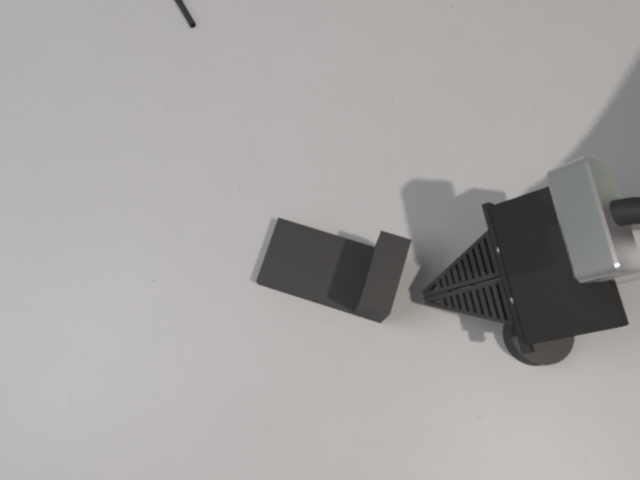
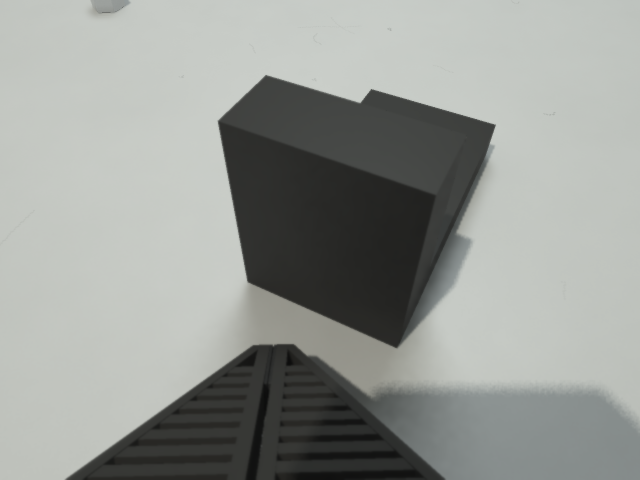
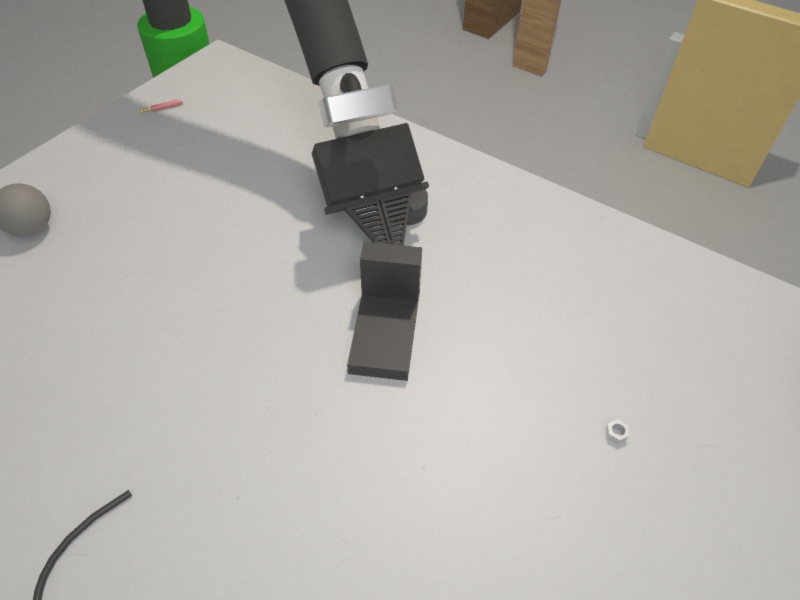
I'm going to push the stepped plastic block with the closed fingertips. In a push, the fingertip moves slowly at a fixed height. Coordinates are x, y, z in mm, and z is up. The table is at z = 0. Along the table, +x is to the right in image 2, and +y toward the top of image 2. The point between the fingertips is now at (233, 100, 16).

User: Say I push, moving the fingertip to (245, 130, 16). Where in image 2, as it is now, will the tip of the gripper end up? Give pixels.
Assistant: (321, 265)

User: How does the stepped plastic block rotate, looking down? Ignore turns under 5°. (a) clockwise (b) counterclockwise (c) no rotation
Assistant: c

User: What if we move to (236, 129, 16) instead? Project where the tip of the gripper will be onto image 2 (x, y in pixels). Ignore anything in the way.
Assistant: (292, 270)
